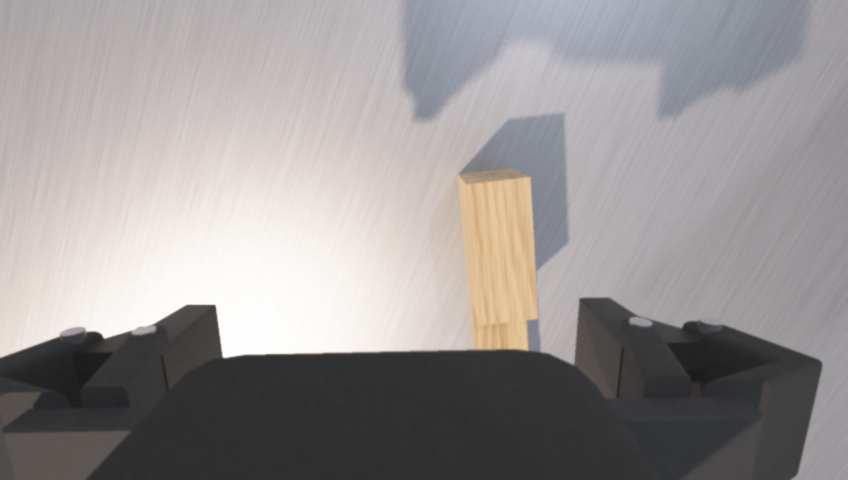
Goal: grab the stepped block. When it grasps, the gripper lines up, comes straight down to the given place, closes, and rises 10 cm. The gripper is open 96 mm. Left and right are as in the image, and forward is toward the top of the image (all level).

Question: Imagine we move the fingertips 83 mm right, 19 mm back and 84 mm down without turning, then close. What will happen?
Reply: A finger hits the stepped block on the way in.

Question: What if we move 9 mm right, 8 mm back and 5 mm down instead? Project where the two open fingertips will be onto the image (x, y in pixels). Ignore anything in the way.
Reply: (263, 360) and (598, 355)

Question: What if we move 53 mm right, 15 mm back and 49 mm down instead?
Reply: (417, 318) and (665, 314)

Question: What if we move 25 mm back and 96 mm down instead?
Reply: (310, 298) and (505, 295)

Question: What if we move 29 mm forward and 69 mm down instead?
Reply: (286, 196) and (524, 193)

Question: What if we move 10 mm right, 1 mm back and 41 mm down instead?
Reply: (300, 292) and (565, 288)

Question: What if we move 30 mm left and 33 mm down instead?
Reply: (174, 298) and (457, 294)
